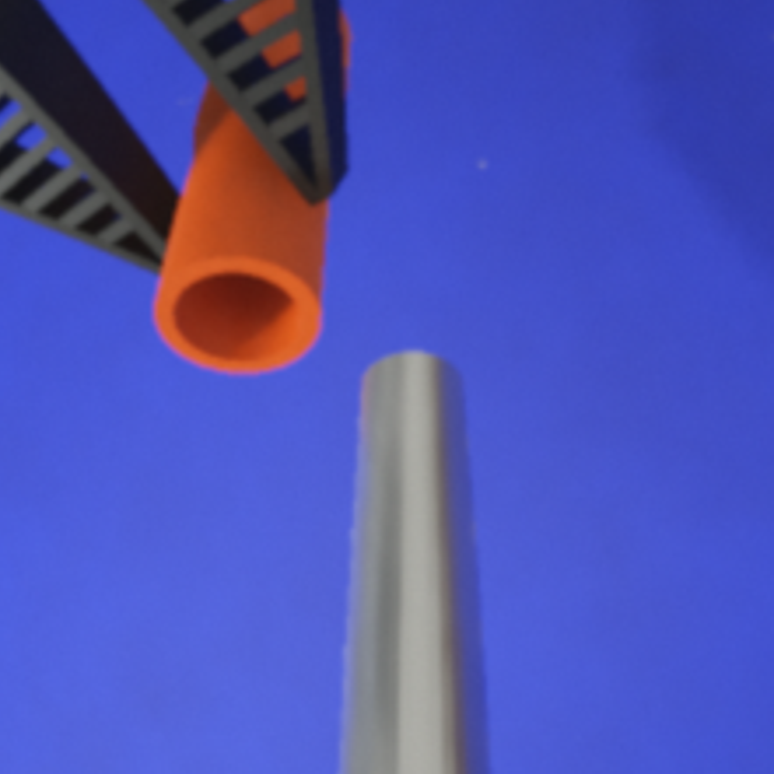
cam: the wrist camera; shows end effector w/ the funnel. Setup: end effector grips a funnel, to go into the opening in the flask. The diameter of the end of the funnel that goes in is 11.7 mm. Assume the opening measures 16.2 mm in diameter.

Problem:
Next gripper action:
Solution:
Shift the funnel 19 mm to the left and 17 mm away from the viewer. Then push it straight in.
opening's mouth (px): [236, 319]
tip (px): [412, 385]
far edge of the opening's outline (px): [238, 361]
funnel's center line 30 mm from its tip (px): [415, 698]
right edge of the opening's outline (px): [301, 322]
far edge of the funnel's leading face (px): [405, 415]
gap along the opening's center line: 24 mm
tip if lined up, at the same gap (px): [214, 476]
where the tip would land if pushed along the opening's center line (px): [408, 223]
